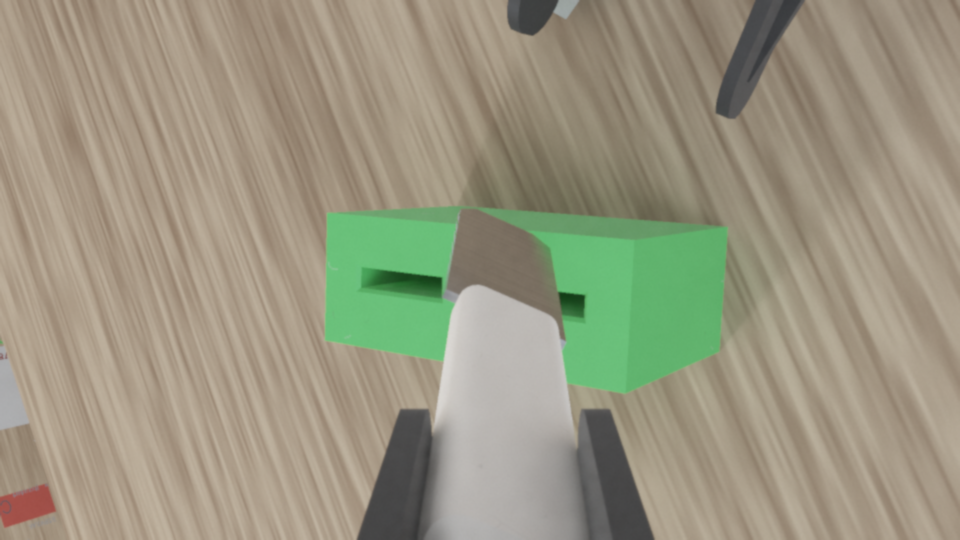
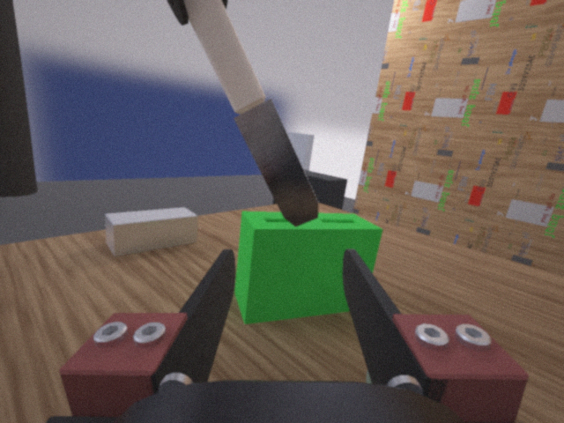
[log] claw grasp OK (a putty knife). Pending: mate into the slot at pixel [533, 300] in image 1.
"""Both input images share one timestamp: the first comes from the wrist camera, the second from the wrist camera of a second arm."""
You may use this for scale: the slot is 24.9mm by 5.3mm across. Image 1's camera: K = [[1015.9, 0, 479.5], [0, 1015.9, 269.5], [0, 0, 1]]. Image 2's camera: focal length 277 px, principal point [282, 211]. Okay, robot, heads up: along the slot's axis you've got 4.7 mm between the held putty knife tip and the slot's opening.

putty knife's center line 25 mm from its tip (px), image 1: [504, 252]
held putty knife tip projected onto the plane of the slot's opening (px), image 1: [515, 221]
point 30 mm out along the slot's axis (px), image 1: [460, 316]
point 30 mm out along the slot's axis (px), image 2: [292, 171]
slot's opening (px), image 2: [285, 220]
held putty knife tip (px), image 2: [306, 222]
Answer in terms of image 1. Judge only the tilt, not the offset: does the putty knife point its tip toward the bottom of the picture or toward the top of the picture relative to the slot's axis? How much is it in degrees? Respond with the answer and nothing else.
15.7 deg up
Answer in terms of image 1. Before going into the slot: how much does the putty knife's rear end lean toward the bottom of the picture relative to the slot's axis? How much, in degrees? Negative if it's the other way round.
15.7
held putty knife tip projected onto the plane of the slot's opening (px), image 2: [305, 230]
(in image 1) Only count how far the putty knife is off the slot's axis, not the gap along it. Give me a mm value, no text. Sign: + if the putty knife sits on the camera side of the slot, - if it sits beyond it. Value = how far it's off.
-1.7
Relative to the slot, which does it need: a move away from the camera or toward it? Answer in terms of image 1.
toward
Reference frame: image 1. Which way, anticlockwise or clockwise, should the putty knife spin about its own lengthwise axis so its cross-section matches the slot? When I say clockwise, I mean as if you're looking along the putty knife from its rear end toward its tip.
anticlockwise
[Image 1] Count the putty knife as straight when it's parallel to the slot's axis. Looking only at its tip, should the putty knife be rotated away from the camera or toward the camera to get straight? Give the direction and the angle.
Toward the camera, 29.1°
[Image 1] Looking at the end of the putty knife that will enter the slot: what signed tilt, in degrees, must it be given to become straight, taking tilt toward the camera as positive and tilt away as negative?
29.1°
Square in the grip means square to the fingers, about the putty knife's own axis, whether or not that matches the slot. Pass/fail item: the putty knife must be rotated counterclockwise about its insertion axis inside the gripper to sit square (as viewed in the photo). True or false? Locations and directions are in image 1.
True
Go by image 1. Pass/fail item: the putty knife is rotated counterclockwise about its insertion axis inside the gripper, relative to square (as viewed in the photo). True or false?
False
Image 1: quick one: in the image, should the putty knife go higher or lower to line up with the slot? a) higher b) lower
b
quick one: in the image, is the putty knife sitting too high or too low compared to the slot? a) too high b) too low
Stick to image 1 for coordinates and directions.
a
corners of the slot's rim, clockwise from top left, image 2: [265, 218], [302, 219], [305, 221], [267, 221]
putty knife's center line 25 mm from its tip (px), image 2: [287, 182]
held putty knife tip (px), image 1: [504, 222]
